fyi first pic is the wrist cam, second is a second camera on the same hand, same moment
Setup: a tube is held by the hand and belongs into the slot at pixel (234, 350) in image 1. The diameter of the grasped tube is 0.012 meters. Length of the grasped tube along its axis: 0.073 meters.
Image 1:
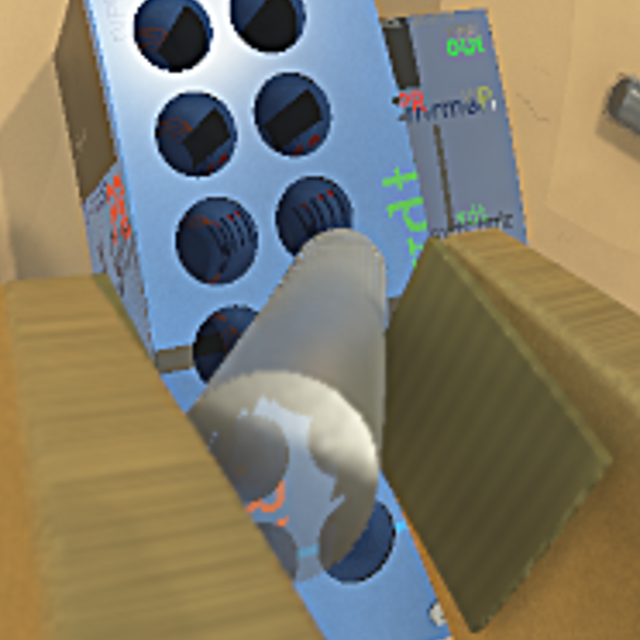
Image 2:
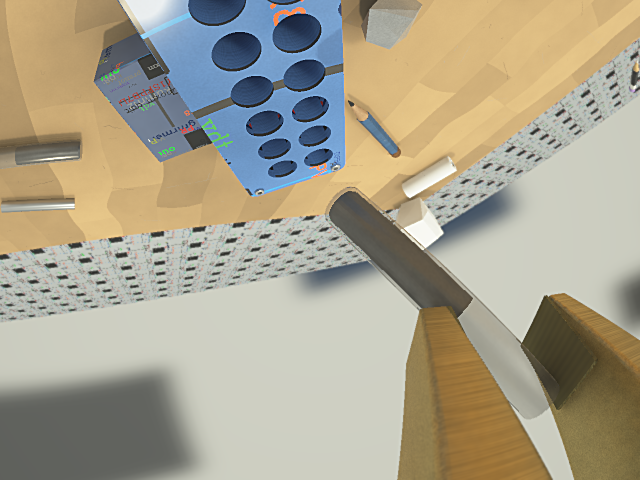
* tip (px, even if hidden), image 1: (339, 279)
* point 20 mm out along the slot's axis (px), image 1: (271, 348)
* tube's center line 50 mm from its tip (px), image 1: (306, 380)
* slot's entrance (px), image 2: (304, 76)
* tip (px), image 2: (339, 203)
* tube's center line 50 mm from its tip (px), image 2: (482, 339)
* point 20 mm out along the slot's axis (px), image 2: (324, 121)
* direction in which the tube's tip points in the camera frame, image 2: [-0.65, -0.66, 0.36]
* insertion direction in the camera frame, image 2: [-0.30, -0.92, 0.26]
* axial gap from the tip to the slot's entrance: 42 mm
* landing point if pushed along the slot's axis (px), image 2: (297, 93)
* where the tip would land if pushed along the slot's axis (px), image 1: (247, 300)
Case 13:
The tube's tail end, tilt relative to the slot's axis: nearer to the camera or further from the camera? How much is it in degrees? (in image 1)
nearer, 24.4°
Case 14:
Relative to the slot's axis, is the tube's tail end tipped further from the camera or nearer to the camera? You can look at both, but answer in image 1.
nearer
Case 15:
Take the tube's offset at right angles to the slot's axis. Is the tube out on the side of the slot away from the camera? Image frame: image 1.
Yes
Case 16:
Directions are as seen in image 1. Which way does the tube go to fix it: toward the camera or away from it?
Toward the camera, 3 mm.
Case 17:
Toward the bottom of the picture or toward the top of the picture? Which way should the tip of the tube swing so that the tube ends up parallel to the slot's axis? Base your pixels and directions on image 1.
down
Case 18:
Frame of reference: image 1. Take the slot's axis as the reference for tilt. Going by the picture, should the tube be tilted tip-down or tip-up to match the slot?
tip-down
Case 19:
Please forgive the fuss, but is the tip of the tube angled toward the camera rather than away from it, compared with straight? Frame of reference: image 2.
No
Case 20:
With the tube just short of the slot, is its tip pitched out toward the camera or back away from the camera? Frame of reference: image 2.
Back away from the camera
